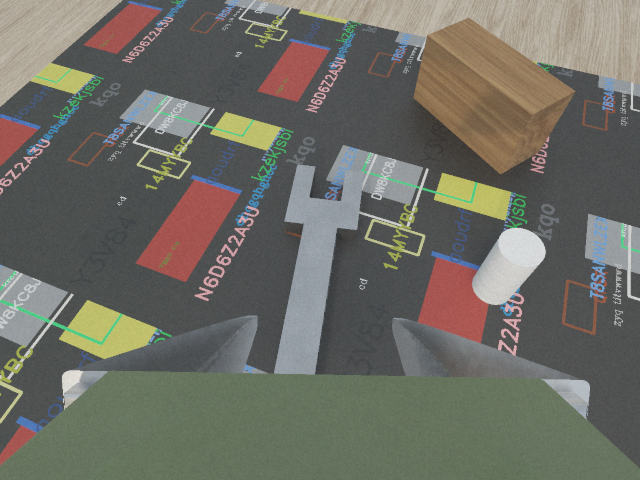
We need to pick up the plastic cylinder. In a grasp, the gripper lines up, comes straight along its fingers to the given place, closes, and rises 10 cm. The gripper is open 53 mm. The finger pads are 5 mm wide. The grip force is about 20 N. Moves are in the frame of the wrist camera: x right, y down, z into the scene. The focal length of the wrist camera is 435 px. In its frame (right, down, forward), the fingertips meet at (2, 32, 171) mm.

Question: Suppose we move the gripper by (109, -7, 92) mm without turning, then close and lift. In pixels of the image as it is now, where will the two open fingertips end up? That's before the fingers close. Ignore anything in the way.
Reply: (458, 281) and (546, 282)

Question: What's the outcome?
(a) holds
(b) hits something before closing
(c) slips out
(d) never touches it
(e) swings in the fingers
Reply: a
